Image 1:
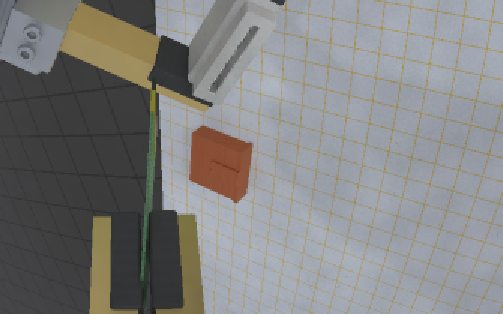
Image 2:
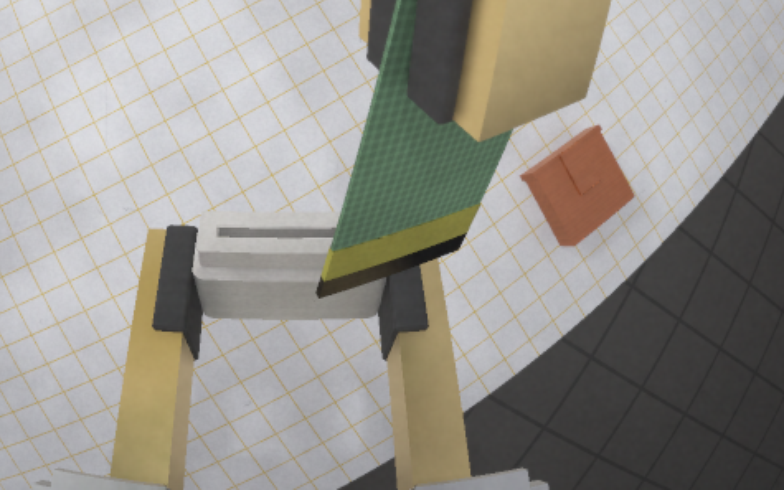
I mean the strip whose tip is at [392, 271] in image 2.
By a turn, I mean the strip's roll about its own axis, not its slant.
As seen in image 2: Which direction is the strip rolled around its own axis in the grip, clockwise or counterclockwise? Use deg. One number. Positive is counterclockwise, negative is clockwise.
1
